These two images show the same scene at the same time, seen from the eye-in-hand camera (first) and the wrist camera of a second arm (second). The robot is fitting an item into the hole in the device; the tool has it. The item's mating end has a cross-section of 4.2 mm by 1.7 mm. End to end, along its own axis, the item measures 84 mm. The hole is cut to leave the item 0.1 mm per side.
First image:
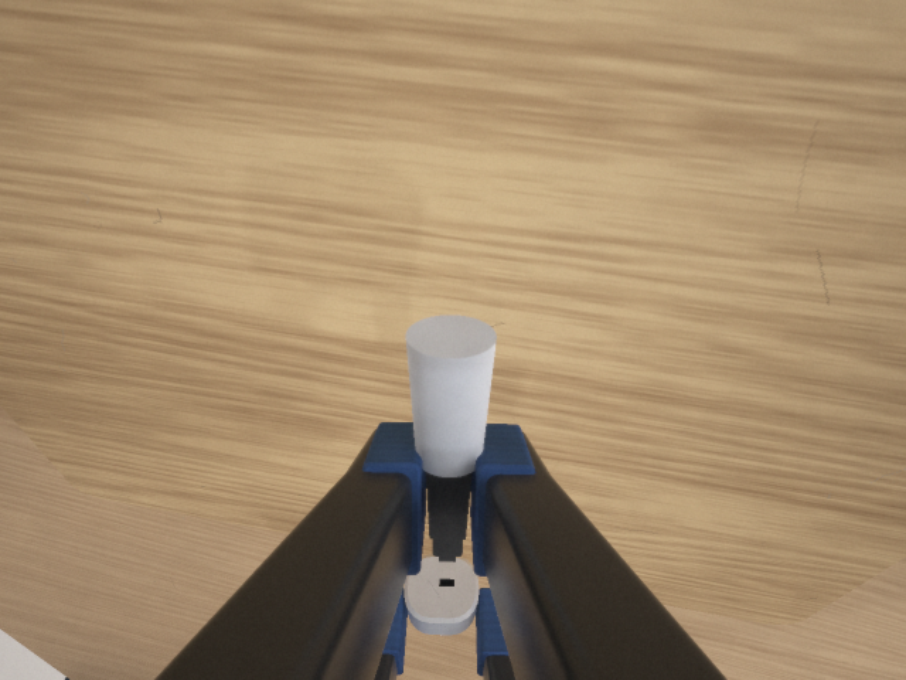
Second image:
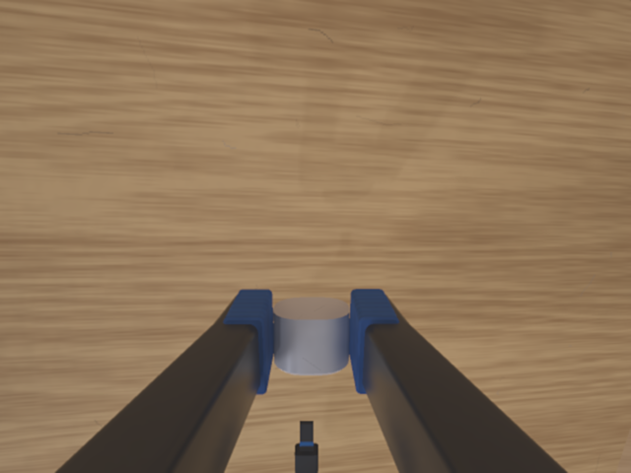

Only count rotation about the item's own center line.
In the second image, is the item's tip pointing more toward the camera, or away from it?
toward
